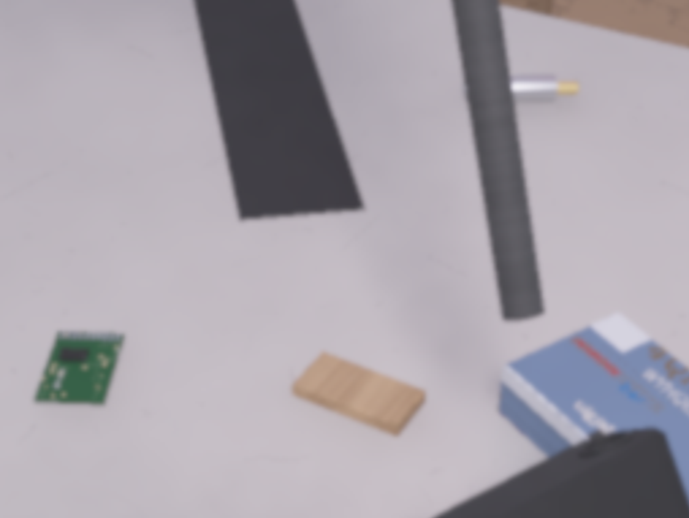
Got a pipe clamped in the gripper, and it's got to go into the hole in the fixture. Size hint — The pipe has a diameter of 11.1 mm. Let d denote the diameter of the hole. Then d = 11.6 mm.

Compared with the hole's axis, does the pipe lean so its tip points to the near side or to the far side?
far side

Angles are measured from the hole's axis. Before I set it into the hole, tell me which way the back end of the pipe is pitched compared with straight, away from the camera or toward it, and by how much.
Toward the camera by 10°
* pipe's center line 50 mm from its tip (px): (492, 110)

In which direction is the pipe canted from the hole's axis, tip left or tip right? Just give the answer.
left

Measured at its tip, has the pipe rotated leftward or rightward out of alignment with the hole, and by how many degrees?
Leftward, 12°
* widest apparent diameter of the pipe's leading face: 44 px
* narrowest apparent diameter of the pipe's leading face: 10 px
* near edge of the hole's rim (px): (606, 444)
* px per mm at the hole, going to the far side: 0.7
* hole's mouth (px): (604, 441)
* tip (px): (523, 315)
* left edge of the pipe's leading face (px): (501, 319)
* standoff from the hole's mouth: 38 mm
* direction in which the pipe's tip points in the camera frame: [0.17, 0.91, 0.37]

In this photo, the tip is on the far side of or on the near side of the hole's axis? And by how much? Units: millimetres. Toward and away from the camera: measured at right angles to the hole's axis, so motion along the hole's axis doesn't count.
Hard to tell from this view: probably between 15 mm to the near side and 2 mm to the far side. A closer look or another angle would help.
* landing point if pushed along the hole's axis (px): (575, 453)
